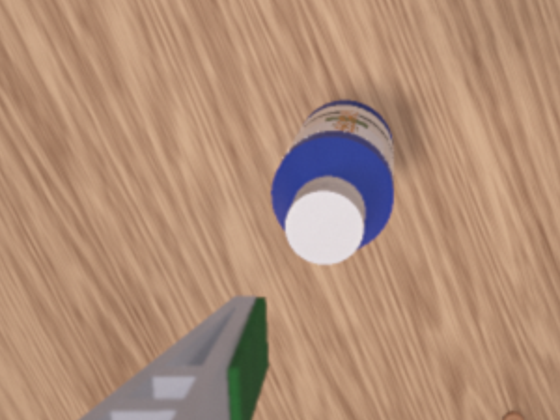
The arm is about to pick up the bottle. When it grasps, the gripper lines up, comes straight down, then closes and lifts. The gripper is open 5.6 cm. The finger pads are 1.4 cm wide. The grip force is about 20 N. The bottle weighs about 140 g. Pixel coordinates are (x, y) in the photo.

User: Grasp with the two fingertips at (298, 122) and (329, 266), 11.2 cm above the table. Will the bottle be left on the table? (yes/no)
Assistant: no
